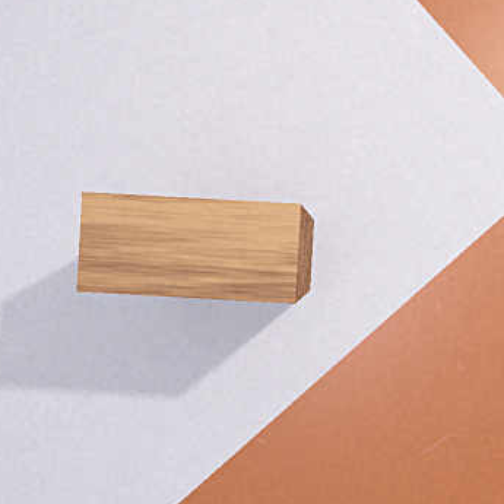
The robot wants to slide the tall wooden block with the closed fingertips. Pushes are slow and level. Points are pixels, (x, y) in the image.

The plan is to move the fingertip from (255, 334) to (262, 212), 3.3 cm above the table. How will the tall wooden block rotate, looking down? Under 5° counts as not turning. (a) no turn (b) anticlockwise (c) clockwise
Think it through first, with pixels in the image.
In the image, it goes mostly up.
The center of mass is at (215, 249). Projected to the push's height, it's at (222, 250).
The push's line passes right of the center of mass.
Pushing up, right of the center of mass, turns it counterclockwise.
Answer: b
